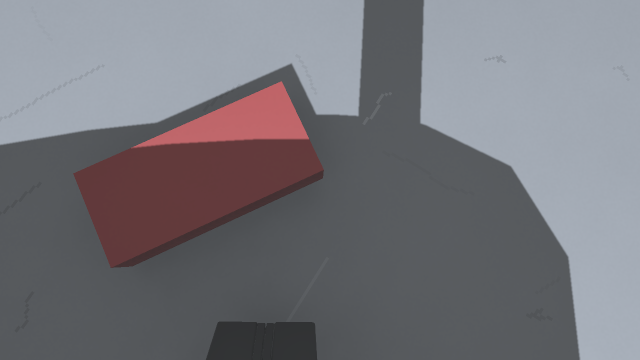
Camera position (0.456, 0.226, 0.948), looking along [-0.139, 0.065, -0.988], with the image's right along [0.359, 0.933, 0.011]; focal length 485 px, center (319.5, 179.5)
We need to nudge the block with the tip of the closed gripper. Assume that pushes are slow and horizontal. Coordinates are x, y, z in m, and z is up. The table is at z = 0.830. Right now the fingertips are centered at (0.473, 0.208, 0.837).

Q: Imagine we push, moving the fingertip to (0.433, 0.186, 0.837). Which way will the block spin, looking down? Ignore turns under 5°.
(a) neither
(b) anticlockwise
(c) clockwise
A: c
